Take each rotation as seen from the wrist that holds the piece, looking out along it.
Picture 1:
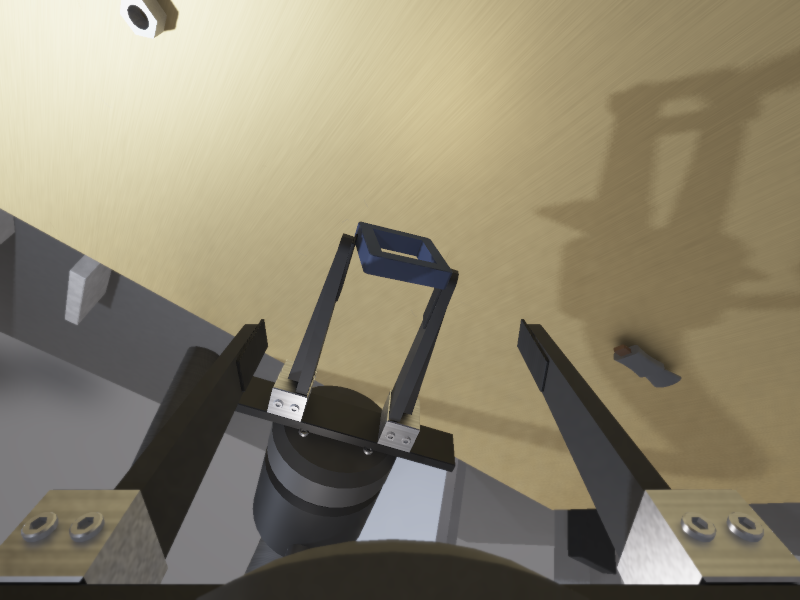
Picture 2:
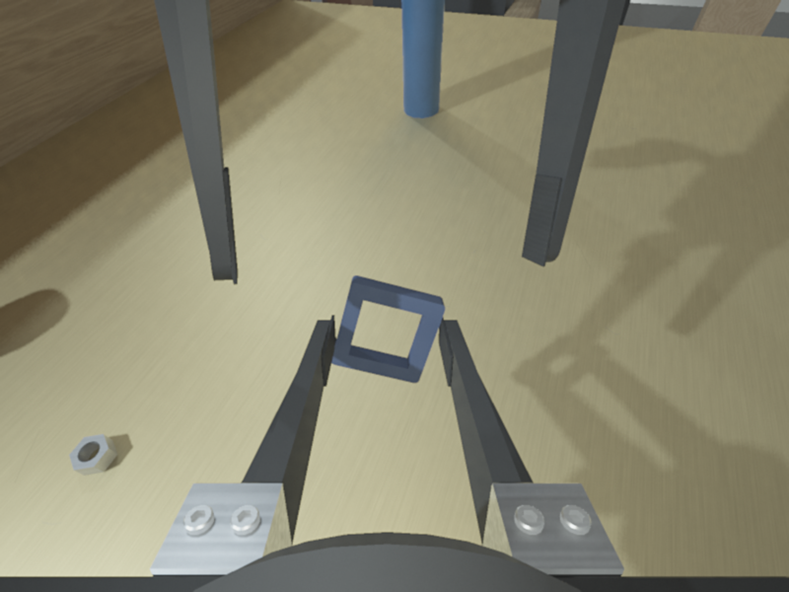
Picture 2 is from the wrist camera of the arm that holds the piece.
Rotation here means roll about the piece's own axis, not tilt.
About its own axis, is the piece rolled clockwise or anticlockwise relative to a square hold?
clockwise

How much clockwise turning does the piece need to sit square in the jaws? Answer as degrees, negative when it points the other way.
-15
